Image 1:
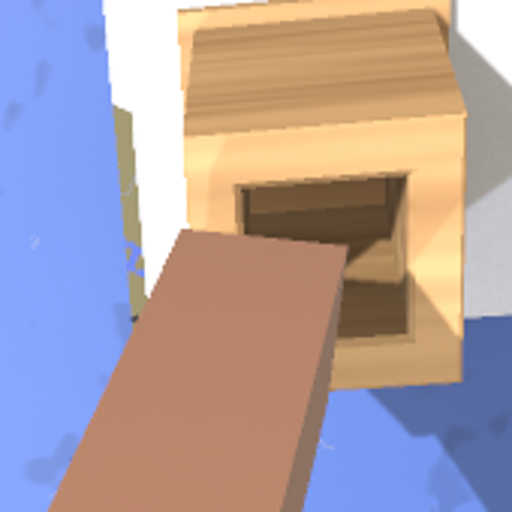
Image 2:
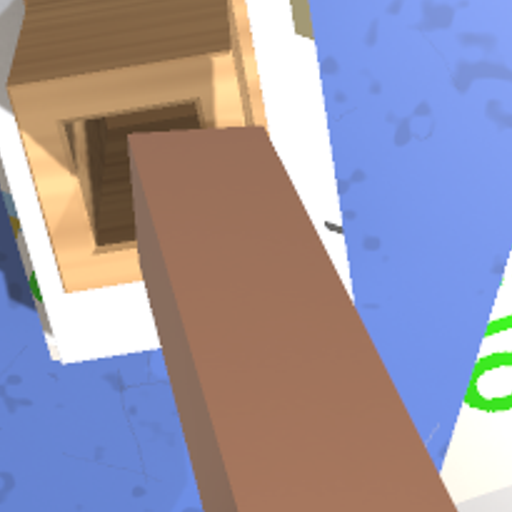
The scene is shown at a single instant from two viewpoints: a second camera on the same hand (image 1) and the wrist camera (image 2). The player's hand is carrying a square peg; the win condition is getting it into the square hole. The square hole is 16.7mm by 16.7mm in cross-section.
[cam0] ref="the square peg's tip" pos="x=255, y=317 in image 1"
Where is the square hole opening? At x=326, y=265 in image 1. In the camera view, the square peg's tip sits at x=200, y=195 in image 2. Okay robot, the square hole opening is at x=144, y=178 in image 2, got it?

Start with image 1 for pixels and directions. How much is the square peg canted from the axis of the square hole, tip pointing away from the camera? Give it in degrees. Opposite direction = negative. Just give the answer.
0

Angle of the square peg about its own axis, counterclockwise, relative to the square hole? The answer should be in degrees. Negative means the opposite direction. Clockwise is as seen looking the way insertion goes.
-8

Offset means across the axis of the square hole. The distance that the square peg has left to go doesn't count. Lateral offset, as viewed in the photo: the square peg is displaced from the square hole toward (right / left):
Left

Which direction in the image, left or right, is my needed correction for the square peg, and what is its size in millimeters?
Right, 7.3 mm

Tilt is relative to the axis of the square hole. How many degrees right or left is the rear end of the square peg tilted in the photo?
7° left.

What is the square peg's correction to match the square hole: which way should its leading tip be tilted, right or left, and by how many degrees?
Left, 7 degrees

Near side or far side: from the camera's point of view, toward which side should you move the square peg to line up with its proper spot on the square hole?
Near side

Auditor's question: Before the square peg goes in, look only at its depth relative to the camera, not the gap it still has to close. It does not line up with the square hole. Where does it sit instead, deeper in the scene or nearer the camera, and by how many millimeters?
Deeper in the scene, 0.9 mm

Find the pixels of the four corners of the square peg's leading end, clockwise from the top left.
x=180, y=228, x=348, y=246, x=327, y=403, x=169, y=384

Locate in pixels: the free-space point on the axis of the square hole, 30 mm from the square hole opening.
x=336, y=381

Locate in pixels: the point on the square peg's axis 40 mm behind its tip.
x=193, y=501

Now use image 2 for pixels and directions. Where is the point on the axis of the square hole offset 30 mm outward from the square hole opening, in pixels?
x=139, y=281

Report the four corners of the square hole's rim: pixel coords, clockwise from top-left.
x=63, y=125, x=195, y=104, x=220, y=228, x=95, y=249

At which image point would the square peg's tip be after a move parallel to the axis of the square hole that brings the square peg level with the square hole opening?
x=199, y=162

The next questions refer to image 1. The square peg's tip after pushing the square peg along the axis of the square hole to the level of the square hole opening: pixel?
x=255, y=279

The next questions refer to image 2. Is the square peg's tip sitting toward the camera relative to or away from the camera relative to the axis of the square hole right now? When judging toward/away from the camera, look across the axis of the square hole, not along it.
Toward

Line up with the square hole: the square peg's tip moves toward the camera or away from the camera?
Away

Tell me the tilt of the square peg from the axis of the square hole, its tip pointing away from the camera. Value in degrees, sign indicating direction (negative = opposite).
2

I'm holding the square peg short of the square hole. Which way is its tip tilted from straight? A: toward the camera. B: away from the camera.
B

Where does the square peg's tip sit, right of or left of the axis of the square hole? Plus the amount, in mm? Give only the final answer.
Right, 6.9 mm

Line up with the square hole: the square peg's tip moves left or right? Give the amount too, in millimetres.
Left, 6.9 mm

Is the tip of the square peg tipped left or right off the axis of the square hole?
Left

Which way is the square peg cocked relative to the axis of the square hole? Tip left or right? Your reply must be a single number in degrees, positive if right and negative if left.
-7
